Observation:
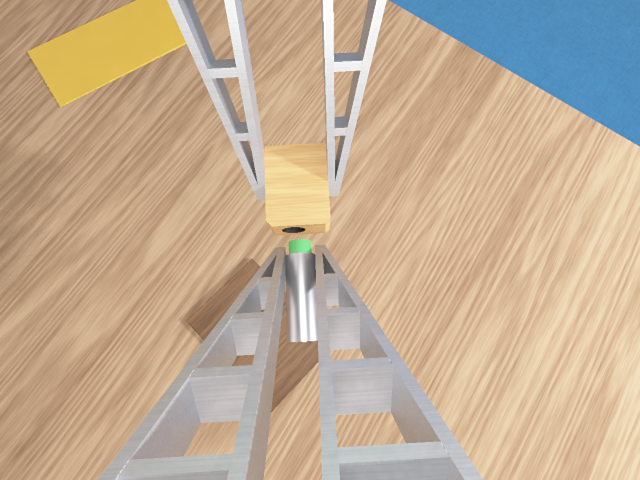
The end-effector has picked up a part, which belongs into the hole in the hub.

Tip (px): x=299, y=241
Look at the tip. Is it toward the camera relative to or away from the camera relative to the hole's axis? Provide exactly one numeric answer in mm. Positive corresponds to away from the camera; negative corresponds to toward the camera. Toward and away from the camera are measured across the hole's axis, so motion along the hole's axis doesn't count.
+2.1
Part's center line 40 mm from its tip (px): x=303, y=334
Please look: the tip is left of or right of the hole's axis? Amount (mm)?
Right, 2.4 mm
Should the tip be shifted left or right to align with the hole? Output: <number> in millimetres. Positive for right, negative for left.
-2.4
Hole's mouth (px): x=293, y=230
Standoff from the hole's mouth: 4.9 mm
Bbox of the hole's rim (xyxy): [281, 226, 305, 233]
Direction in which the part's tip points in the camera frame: [-0.06, -0.97, 0.22]
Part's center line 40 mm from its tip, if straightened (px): x=303, y=334
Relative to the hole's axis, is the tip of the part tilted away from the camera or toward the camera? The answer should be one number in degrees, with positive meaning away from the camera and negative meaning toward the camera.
0
